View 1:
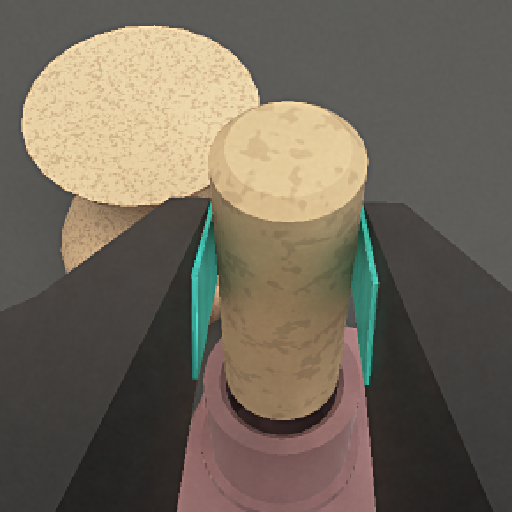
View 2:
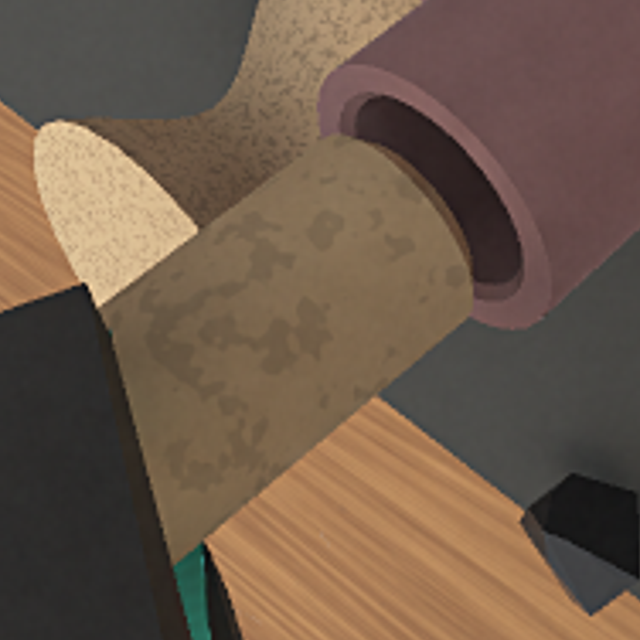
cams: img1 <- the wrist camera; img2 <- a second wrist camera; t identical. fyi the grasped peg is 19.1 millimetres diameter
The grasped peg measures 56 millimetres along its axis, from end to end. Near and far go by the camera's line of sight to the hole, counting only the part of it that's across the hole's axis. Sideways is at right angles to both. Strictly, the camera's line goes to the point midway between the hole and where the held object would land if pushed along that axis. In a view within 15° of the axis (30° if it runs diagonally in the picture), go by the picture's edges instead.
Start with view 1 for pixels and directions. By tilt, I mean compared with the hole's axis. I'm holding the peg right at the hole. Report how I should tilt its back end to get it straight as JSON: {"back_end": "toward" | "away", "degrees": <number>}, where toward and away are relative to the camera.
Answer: {"back_end": "toward", "degrees": 2}
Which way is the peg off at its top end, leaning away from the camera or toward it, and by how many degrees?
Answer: Away from the camera, 2°
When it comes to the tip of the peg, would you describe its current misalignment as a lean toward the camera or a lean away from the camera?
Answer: Toward
